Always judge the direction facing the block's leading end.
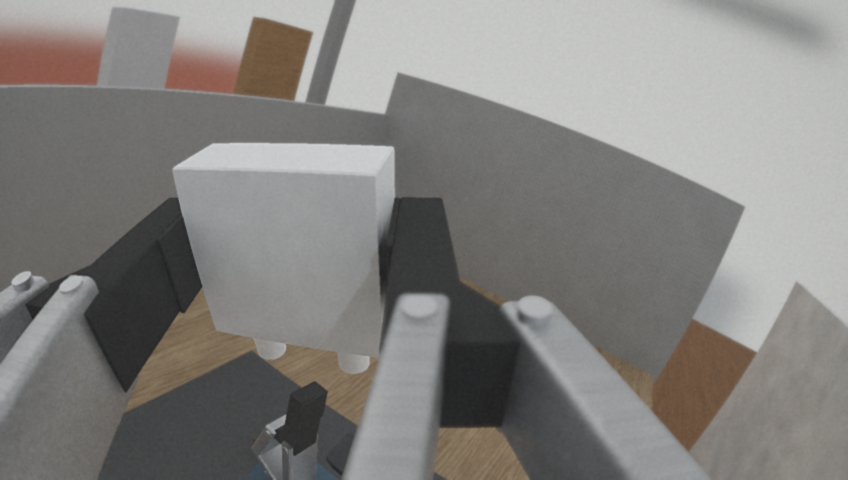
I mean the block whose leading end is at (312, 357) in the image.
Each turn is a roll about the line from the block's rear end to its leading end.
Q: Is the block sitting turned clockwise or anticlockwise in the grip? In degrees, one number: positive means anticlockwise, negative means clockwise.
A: 7
